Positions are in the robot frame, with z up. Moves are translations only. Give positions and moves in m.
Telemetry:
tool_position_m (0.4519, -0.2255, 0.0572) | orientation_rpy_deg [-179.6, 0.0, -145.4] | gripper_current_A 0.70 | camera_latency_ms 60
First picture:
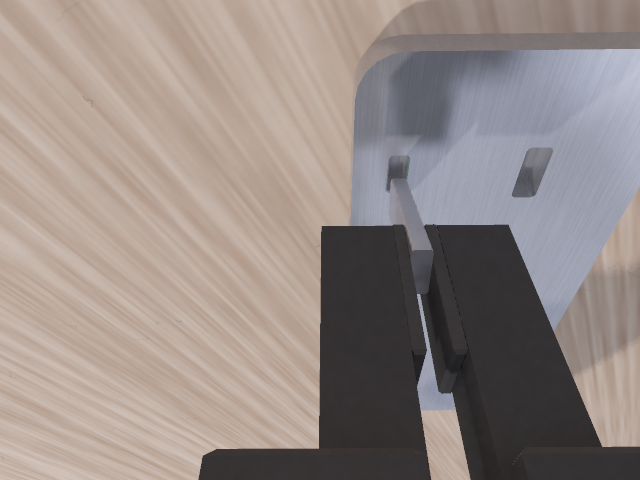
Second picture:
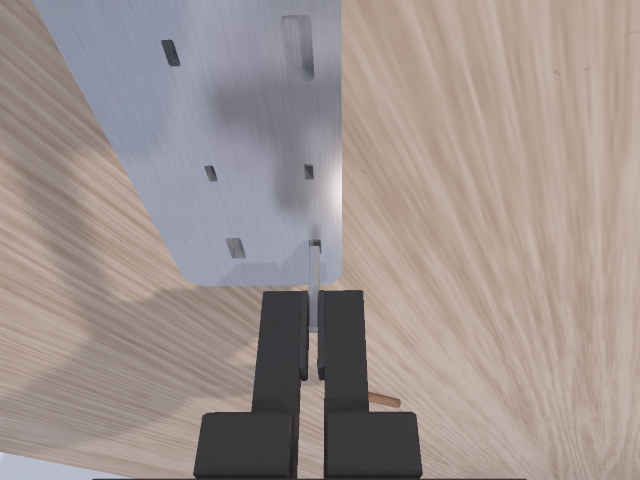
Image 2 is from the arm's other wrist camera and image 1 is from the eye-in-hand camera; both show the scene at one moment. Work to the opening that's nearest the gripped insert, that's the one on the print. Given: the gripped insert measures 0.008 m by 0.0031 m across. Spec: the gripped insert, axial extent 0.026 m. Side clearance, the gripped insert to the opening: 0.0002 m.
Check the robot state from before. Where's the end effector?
(0.4519, -0.2255, 0.0572)
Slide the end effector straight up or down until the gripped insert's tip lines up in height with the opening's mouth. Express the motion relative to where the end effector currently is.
(0.0000, 0.0000, -0.0034)
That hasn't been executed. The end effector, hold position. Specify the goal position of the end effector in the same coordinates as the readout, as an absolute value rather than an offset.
(0.4519, -0.2255, 0.0572)
